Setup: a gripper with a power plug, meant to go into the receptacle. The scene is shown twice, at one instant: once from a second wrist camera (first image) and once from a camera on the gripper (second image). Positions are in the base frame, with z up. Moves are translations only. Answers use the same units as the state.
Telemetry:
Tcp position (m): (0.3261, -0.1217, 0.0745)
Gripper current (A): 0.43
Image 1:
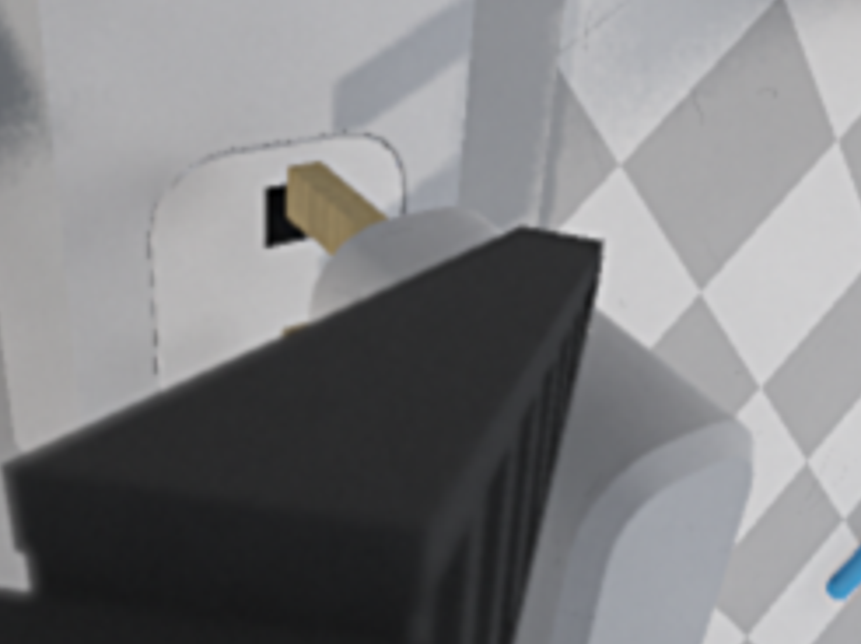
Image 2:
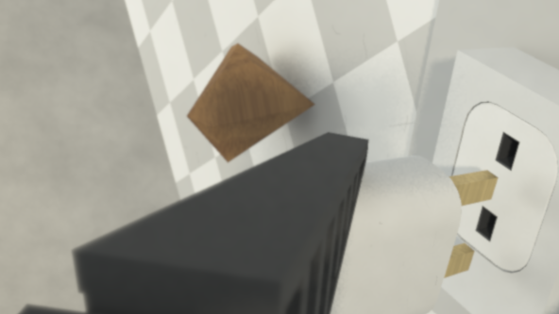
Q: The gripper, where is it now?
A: (0.3261, -0.1217, 0.0745)

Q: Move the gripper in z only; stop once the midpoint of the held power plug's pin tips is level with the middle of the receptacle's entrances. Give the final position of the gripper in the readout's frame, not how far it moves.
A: (0.3261, -0.1217, 0.0684)
